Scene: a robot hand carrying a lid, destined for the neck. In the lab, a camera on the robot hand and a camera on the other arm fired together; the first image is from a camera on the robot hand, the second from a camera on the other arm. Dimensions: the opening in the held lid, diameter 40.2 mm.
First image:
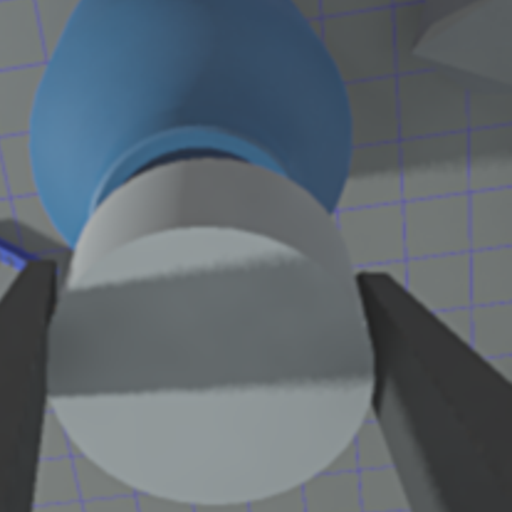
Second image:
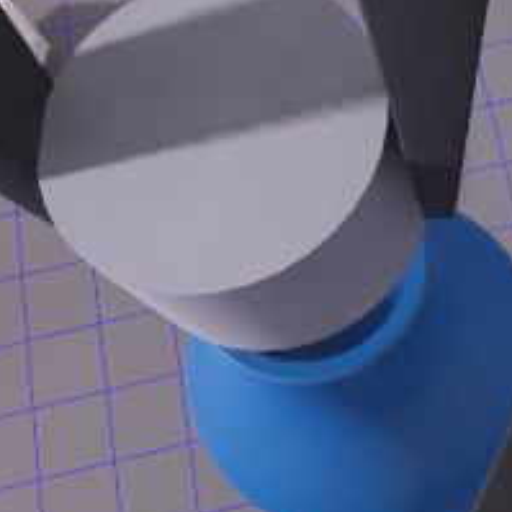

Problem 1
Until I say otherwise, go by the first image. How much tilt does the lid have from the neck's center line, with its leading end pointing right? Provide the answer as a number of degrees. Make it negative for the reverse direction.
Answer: +4

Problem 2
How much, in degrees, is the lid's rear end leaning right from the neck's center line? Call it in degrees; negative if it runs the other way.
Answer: -4

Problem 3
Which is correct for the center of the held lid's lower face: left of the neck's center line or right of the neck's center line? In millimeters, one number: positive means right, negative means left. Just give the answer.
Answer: +1

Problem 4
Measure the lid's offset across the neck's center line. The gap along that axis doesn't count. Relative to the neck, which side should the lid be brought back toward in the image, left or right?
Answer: Left

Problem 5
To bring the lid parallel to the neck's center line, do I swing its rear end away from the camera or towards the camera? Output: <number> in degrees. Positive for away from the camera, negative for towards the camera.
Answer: -1
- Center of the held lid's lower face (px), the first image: (210, 289)
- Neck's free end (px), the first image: (196, 232)
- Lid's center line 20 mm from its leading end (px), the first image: (206, 359)
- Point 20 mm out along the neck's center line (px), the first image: (201, 283)
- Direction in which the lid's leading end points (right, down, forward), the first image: [0.11, -0.44, 0.89]
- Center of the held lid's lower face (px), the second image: (278, 203)
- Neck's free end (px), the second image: (309, 267)
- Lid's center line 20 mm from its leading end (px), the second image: (223, 139)
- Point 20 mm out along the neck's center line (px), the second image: (275, 215)
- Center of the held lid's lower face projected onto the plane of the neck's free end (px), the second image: (316, 265)
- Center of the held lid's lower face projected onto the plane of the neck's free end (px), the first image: (203, 231)

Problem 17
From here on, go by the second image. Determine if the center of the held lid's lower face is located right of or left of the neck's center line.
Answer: Right
